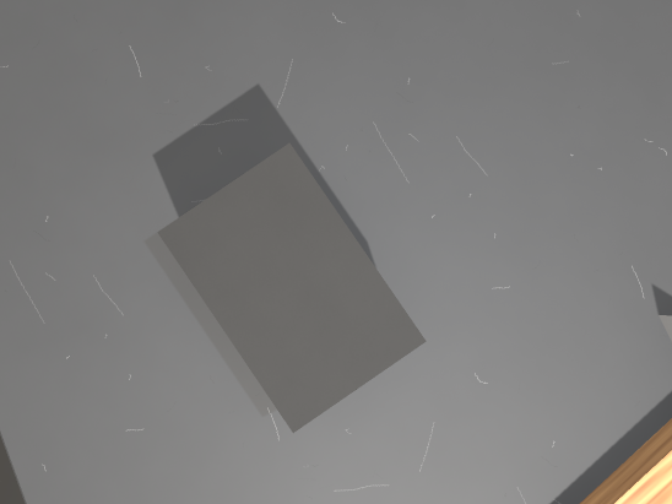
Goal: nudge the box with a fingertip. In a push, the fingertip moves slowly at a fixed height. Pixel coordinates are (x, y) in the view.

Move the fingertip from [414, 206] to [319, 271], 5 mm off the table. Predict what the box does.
It slides along with almost no turn.

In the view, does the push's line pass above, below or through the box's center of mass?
Through it

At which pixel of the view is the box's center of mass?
[292, 287]

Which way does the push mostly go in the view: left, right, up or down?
left
